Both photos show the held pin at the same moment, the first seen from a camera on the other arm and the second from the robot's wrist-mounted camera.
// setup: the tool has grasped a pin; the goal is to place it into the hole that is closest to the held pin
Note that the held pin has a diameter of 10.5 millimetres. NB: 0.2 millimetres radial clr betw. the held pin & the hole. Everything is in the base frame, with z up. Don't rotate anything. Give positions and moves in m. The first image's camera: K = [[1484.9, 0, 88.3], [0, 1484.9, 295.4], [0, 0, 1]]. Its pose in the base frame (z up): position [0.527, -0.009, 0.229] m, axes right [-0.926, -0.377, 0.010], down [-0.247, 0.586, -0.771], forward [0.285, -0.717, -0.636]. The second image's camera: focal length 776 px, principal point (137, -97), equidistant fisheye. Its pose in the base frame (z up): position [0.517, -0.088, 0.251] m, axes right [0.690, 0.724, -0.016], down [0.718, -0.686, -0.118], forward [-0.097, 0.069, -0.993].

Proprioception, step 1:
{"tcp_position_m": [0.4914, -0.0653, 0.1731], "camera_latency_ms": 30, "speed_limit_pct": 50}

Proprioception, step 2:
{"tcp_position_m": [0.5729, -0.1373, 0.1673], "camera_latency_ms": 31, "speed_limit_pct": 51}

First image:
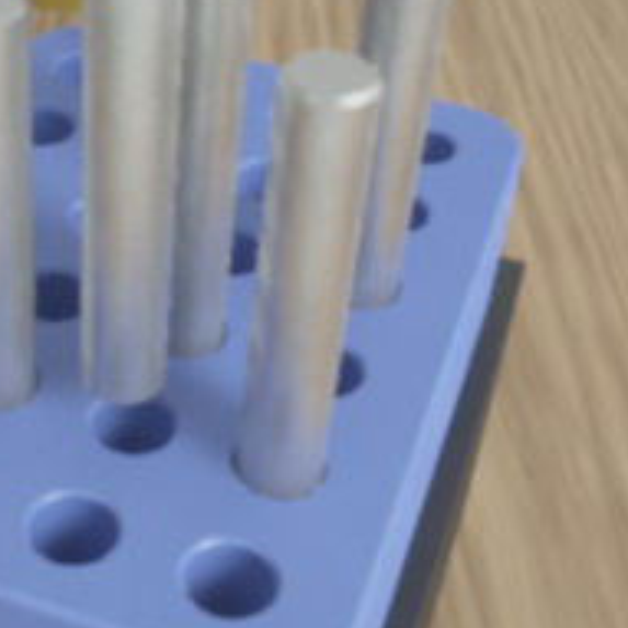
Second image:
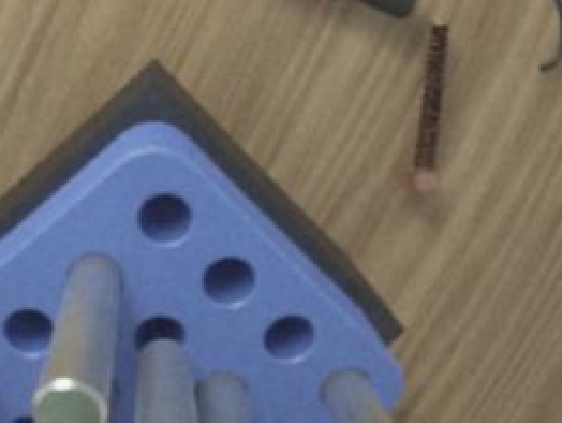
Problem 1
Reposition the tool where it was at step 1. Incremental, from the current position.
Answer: [-0.0815, 0.0720, 0.0058]
